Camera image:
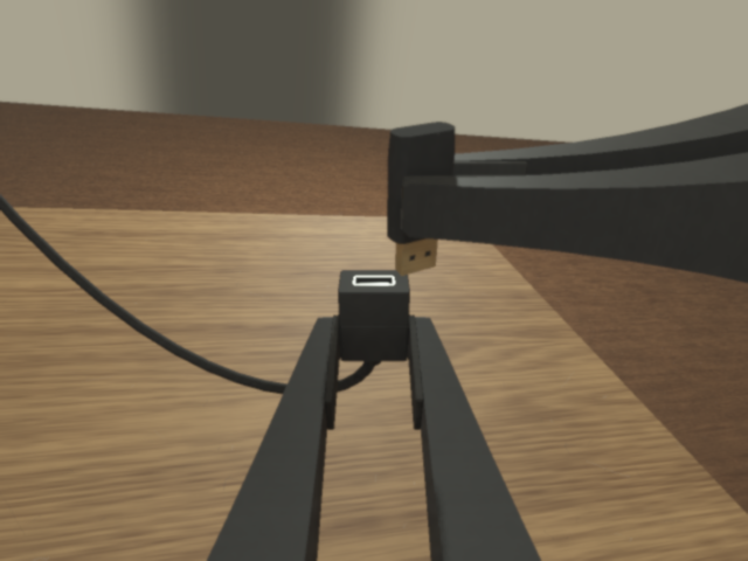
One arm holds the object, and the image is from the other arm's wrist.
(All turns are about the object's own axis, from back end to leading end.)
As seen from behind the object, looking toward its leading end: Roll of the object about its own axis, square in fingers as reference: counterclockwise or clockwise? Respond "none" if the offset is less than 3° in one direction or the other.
Counterclockwise
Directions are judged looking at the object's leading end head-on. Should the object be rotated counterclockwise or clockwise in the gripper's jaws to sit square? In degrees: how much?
Counterclockwise, 26°
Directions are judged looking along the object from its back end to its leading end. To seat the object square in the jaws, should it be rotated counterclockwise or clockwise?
Clockwise
